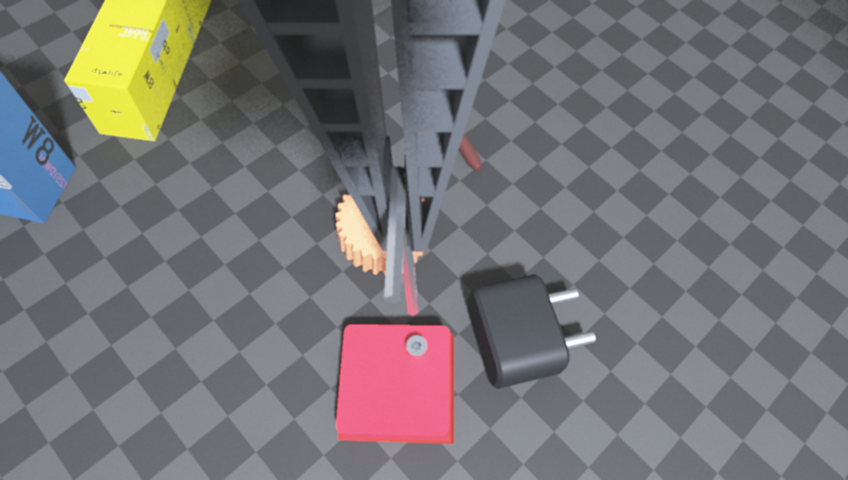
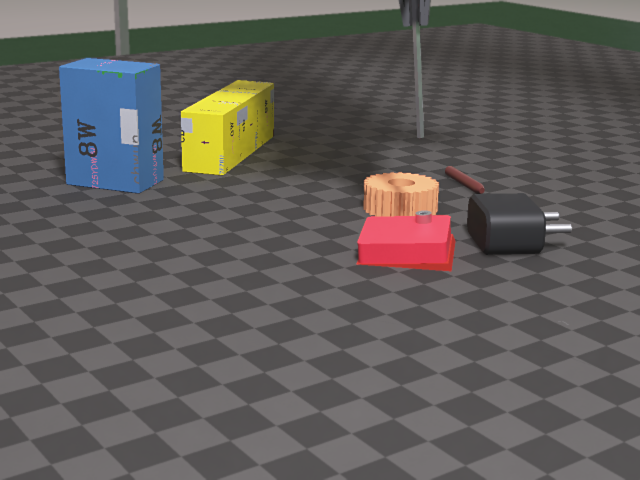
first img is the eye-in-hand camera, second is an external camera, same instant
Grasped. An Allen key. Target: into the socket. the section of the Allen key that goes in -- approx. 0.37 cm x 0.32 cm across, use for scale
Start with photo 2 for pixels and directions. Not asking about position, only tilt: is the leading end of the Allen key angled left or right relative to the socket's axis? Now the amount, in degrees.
0°
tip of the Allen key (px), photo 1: (413, 310)
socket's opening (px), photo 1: (416, 345)
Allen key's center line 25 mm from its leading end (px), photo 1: (410, 279)
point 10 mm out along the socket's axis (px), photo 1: (415, 337)
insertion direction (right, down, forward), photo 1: [0.02, 0.46, 0.89]
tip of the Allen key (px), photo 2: (420, 137)
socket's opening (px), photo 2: (423, 212)
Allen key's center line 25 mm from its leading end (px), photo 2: (418, 85)
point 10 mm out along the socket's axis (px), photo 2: (422, 193)
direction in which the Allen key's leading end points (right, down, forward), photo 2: [0.07, 0.95, 0.32]
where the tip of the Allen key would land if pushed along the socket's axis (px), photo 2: (423, 212)
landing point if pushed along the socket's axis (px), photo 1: (416, 345)
